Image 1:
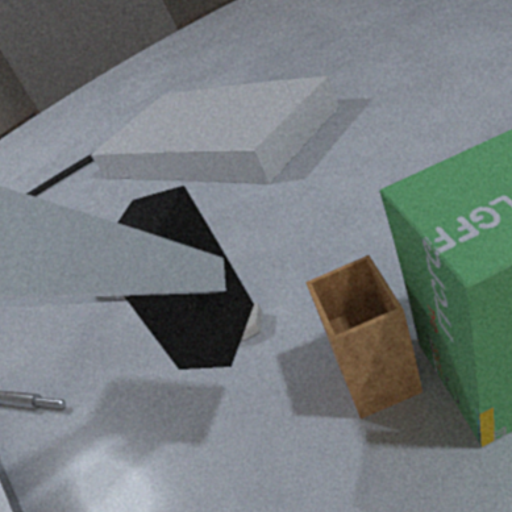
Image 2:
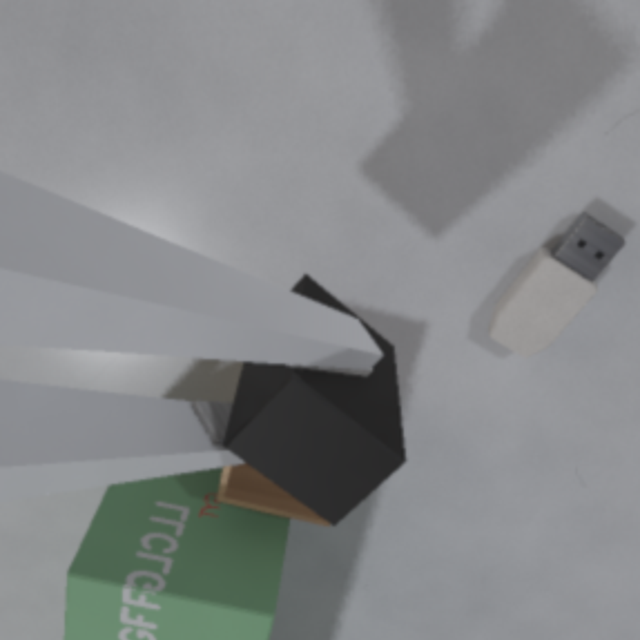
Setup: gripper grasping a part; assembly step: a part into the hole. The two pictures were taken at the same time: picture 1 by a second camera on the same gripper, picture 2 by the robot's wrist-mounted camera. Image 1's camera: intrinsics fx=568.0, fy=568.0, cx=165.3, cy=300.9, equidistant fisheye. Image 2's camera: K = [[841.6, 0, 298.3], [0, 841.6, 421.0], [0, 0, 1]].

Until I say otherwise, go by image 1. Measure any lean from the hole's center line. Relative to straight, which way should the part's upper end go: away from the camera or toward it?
Its upper end should go toward the camera.
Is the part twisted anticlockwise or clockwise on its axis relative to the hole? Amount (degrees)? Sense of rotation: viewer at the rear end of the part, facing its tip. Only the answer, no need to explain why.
Clockwise, 27 degrees
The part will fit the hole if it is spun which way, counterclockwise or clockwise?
counterclockwise
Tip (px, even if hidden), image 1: (218, 338)
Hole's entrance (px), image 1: (351, 295)
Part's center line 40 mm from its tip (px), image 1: (150, 236)
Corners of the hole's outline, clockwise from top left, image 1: (311, 283), (366, 259), (396, 308), (335, 335)
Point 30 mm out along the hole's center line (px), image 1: (323, 214)
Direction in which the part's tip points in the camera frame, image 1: [0.49, 0.70, 0.52]
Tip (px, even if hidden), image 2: (322, 339)
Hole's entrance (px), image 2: (282, 479)
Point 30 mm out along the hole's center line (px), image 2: (266, 562)
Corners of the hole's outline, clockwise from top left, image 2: (237, 435), (343, 460), (324, 521), (223, 497)
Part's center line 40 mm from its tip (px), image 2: (315, 436)
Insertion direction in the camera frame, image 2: [0.09, -0.53, 0.84]
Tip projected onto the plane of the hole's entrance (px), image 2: (324, 329)
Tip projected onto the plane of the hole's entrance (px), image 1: (224, 348)
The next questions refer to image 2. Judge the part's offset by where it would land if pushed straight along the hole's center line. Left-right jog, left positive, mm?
3.5 mm
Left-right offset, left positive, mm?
-3.5 mm
